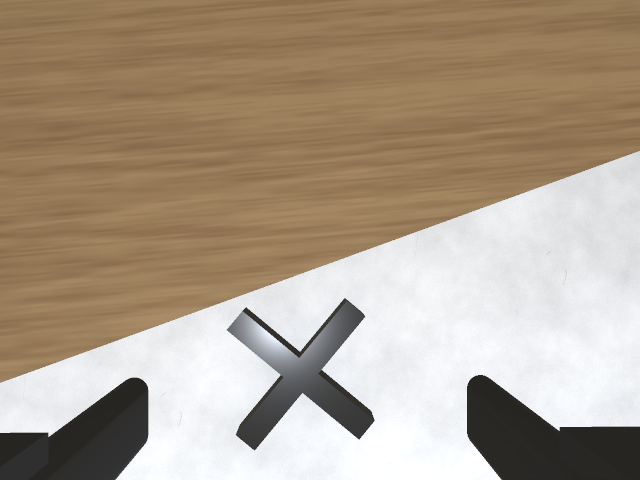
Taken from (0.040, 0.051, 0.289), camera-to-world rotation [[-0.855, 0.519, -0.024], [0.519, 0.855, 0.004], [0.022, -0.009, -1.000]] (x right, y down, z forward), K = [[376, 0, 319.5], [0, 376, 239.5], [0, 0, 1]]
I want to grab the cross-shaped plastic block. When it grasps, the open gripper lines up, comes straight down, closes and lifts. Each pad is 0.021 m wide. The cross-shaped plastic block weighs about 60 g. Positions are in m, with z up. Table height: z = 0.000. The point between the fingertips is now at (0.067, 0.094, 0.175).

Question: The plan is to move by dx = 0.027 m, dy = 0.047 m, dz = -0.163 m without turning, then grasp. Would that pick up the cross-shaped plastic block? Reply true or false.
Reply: true

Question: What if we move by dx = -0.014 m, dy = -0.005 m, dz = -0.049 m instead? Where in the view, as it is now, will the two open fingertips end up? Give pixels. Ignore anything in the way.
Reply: (219, 334) and (440, 333)

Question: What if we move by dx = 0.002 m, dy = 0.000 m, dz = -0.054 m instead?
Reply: (197, 360) and (412, 358)

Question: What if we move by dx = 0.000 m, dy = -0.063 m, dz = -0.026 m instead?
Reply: (90, 234) and (350, 234)

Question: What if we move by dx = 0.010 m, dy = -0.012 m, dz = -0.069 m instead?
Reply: (180, 337) and (378, 336)

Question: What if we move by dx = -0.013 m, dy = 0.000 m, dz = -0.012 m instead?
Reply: (198, 377) and (484, 375)
